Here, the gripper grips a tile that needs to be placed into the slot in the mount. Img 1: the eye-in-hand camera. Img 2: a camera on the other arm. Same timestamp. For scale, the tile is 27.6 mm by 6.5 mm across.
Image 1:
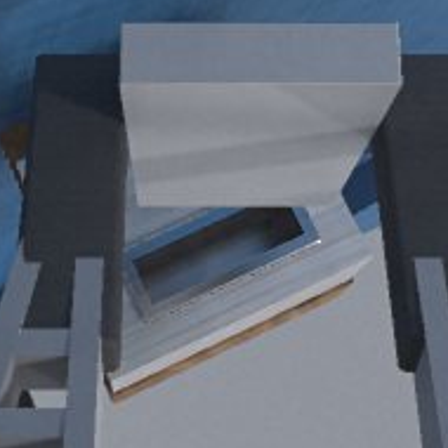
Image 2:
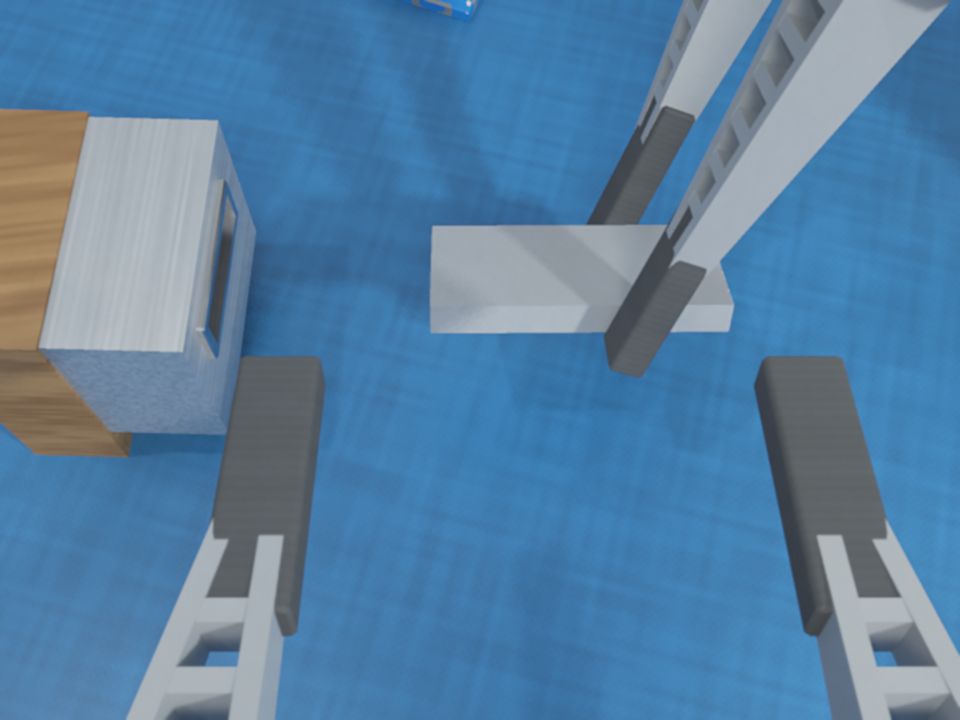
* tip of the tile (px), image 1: (234, 184)
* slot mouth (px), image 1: (219, 246)
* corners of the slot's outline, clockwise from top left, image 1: (132, 260), (283, 190), (304, 233), (152, 305)
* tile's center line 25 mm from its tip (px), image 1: (243, 139)
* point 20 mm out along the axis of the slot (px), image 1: (227, 223)
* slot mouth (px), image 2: (222, 268)
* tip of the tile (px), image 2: (431, 277)
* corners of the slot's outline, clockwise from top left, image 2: (227, 193), (235, 216), (217, 344), (208, 325)
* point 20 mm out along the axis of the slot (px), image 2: (322, 271)
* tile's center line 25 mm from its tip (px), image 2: (555, 276)
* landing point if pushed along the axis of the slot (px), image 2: (223, 272)
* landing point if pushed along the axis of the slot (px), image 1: (215, 240)
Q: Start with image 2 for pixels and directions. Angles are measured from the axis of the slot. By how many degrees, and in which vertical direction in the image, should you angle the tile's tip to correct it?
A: 2° up
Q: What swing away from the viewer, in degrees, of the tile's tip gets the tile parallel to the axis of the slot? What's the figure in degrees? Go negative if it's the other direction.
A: 1
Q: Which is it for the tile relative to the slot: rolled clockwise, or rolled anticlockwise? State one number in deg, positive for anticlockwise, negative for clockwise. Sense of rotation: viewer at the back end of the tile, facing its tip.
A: -25
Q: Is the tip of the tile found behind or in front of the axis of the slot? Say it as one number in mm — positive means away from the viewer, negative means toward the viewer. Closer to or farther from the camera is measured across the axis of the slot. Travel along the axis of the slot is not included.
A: 1
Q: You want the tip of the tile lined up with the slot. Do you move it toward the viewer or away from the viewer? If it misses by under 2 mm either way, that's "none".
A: none
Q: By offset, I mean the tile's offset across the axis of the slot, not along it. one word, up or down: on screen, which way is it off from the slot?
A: down
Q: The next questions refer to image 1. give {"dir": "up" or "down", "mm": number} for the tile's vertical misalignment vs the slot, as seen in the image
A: {"dir": "up", "mm": 1}
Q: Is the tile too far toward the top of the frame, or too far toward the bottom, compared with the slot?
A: Too far toward the top
